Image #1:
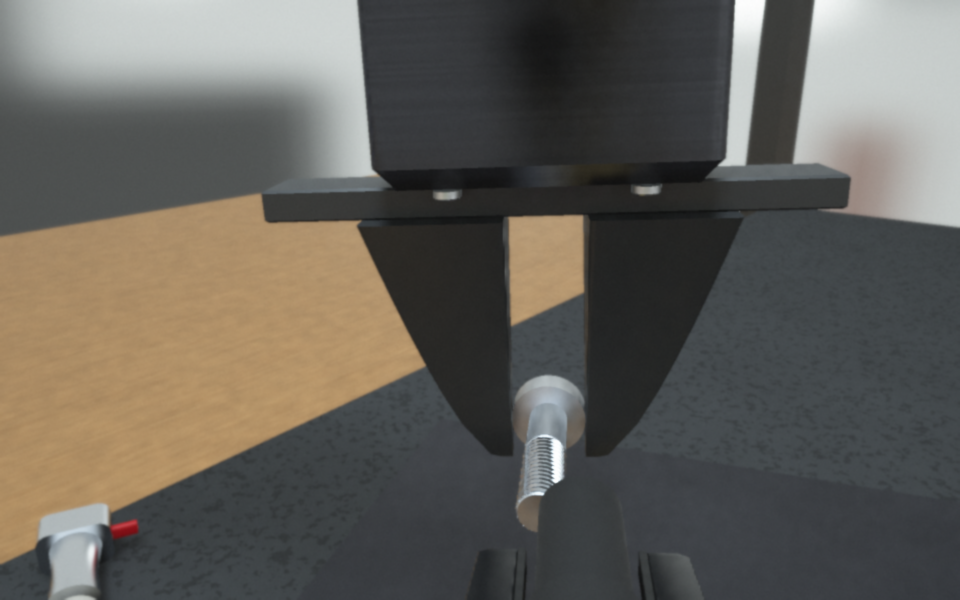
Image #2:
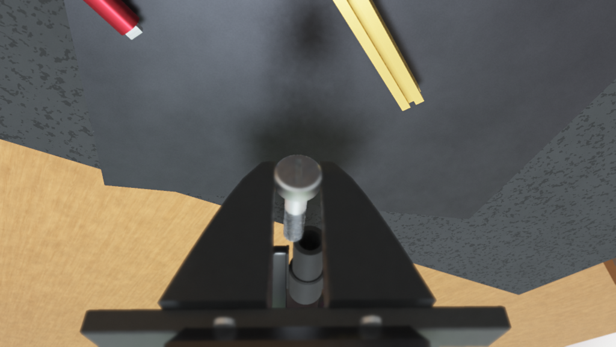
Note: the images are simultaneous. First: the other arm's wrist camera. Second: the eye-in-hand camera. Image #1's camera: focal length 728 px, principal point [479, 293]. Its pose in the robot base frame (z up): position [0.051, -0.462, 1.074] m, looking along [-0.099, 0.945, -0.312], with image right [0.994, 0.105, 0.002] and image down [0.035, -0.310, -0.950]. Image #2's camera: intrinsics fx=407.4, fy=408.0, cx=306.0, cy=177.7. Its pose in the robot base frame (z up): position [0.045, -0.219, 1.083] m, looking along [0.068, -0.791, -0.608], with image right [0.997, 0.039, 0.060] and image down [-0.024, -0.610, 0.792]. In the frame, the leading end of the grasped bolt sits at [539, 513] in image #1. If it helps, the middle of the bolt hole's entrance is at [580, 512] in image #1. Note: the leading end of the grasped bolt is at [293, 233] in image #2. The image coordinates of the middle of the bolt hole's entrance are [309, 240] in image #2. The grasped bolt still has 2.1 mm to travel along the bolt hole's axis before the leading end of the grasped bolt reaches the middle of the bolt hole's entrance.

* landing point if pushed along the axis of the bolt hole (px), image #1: [538, 521]
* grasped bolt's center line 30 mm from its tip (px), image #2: [297, 187]
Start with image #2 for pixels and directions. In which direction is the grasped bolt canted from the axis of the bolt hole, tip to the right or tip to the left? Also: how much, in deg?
left, 2°
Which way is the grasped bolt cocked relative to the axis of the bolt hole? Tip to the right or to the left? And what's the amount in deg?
left, 2°
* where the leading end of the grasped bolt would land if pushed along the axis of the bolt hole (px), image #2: [293, 235]
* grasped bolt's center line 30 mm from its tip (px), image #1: [547, 426]
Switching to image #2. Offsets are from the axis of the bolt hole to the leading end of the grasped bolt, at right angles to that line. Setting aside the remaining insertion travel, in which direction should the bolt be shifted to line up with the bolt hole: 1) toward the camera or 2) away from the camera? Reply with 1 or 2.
1
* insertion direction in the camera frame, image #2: [-0.04, 0.61, 0.79]
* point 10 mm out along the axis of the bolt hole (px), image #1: [578, 478]
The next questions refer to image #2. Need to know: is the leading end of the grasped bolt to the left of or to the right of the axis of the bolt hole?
left
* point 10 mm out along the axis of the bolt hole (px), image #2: [311, 227]
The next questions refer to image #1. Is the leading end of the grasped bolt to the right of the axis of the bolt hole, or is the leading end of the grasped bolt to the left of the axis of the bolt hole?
left
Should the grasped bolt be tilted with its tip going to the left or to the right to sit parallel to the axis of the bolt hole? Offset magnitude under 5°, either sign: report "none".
none
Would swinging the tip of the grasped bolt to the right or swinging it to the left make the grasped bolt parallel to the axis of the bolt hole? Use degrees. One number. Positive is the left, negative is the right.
-2
